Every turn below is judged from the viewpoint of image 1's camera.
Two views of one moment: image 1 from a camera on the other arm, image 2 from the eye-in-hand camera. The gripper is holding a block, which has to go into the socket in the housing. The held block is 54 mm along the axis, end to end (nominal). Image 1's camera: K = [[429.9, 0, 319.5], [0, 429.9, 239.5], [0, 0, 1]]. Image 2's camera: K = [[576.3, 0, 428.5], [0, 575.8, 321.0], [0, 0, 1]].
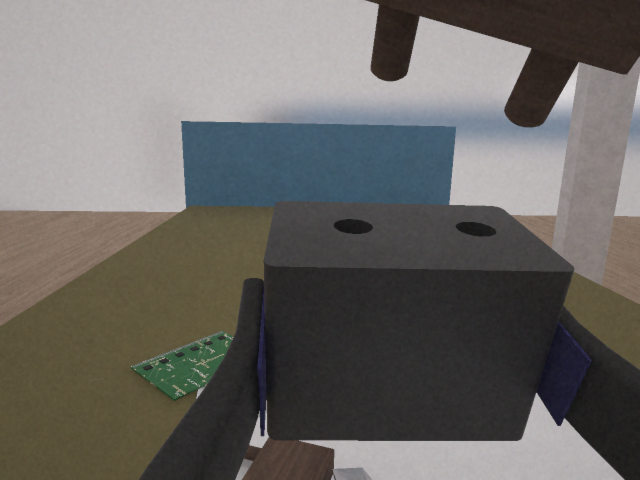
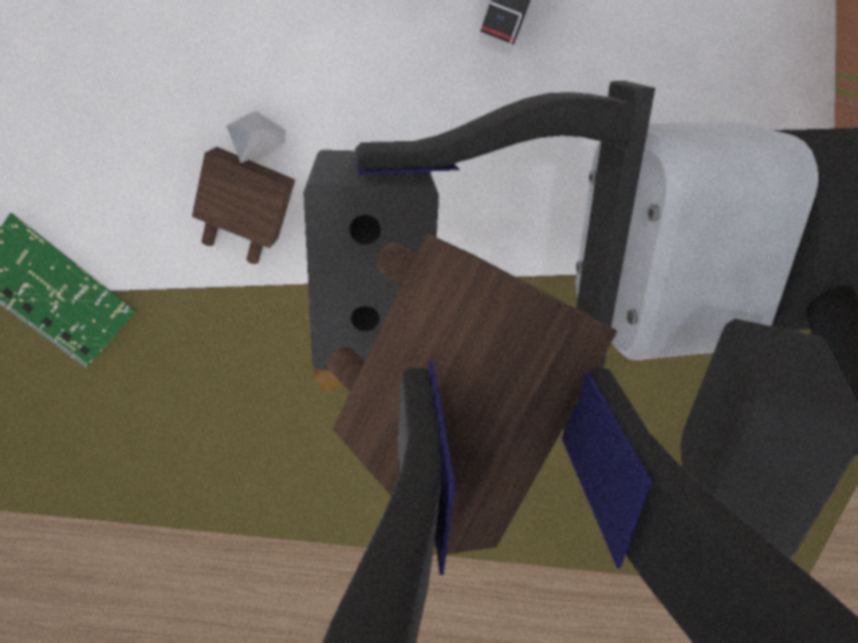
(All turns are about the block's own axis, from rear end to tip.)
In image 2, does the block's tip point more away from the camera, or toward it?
Away
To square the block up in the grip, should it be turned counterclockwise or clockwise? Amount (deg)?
Counterclockwise, 29°
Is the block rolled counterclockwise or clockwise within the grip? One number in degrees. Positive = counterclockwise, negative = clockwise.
-29
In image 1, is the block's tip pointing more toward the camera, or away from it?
Away
